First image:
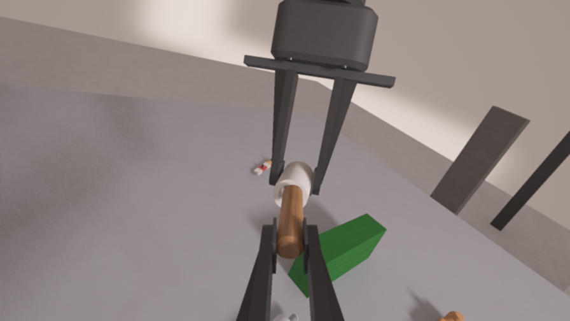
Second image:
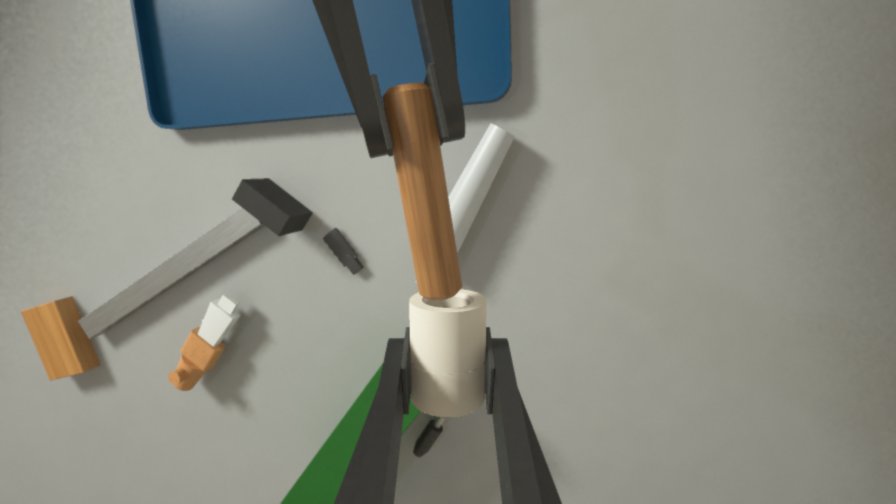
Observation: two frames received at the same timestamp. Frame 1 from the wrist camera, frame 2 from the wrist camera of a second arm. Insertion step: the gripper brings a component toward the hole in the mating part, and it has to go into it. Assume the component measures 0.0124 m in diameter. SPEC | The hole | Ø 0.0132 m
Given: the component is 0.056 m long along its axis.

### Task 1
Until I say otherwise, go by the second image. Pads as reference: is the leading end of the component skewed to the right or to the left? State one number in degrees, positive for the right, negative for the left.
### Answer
-2
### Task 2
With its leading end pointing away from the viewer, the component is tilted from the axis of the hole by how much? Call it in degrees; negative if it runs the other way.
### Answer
3
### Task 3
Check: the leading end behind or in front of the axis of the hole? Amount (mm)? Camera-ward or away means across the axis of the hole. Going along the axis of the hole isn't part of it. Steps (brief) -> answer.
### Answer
The second image: leading end at [441, 294], hole at [448, 299]
The first image: leading end at [292, 192], hole at [290, 195]
Let g be the gap along the axis, d the offset away from the second image's camera, and s the offset to the right in the second image
s ≈ -1.8 mm
In the second image it looks 1.4 mm out along the axis: 0.95 g + 0.3 d = 1.4
In the first image it looks -2.5 mm out along the axis: 0.52 g + 0.83 d + 0.19 s = -2.5
Solving: g = 2.9 mm, d = -4.4 mm
Final answer: In front, 4.4 mm
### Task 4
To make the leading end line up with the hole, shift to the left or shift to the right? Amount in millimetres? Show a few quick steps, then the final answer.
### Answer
Leading end at [441, 294], hole at [448, 299]
Gap along the axis ≈ 2.9 mm
Pushed straight in, it lands at [441, 304]
Its miss has a component of 6.3 px to the left
Scale that way ≈ 3.49 px/mm
Offset = 6.3 / 3.49 = 1.8 mm
Final answer: Right, 1.8 mm
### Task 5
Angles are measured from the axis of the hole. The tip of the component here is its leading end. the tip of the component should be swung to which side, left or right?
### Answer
left
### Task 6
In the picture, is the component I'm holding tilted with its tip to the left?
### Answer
No
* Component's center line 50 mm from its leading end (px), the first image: [289, 242]
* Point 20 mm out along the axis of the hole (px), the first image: [283, 212]
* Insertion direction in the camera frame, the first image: [0.22, -0.37, 0.90]
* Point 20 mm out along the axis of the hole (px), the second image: [448, 231]
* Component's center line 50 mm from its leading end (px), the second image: [409, 109]
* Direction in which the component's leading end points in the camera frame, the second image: [0.16, 0.95, 0.26]
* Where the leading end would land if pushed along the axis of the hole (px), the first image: [293, 190]
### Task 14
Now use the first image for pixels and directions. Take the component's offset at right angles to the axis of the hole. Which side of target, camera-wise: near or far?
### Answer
Near.
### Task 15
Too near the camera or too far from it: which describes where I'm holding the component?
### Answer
Too near the camera.
